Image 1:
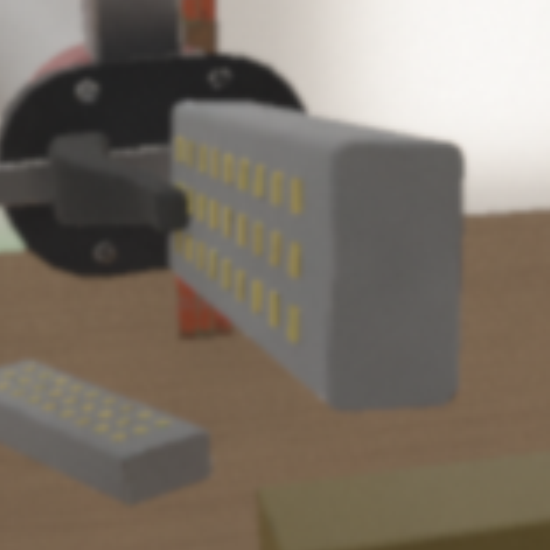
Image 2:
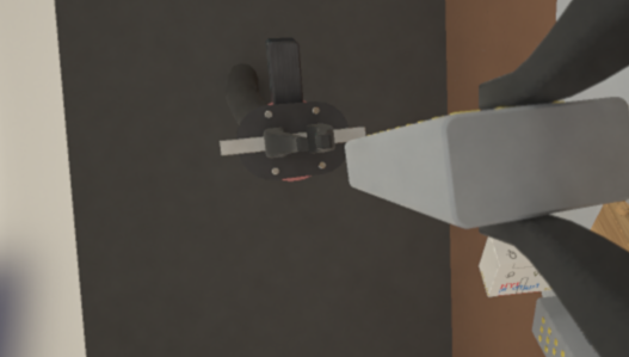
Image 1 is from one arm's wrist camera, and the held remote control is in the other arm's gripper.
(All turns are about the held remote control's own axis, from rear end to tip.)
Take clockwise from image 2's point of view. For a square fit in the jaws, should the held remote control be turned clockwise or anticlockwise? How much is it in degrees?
Clockwise, 7°
